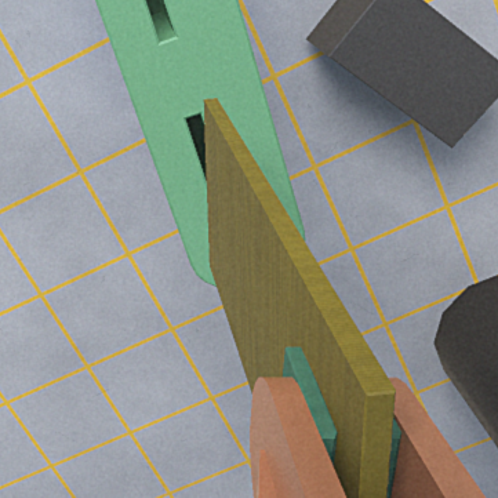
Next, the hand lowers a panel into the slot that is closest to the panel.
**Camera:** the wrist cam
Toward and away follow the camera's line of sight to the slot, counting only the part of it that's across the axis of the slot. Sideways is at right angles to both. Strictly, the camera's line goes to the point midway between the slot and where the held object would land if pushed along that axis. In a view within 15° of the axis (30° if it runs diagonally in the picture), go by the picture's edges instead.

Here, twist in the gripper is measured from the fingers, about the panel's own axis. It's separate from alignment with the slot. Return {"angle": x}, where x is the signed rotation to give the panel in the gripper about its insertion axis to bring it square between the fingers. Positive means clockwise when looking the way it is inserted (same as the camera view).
{"angle": 4}
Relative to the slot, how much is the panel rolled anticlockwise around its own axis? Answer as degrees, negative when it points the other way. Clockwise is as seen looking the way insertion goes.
-15
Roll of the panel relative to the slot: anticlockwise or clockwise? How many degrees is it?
15° clockwise
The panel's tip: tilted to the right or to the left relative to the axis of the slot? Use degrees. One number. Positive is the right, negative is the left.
-1
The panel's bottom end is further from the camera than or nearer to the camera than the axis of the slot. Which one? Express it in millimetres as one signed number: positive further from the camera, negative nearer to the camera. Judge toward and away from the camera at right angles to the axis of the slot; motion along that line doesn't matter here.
-10.3
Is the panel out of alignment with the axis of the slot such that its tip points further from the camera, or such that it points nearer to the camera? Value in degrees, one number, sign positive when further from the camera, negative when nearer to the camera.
-1
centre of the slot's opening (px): (217, 190)
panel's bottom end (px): (212, 185)
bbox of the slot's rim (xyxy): [185, 114, 247, 261]
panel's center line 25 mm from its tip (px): (237, 242)
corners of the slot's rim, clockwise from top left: (185, 119), (201, 114), (247, 256), (232, 261)
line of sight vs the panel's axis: 26°
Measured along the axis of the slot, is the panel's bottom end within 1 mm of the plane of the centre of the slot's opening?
no
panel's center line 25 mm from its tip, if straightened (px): (233, 240)
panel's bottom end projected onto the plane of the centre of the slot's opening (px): (201, 153)
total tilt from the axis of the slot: 2°
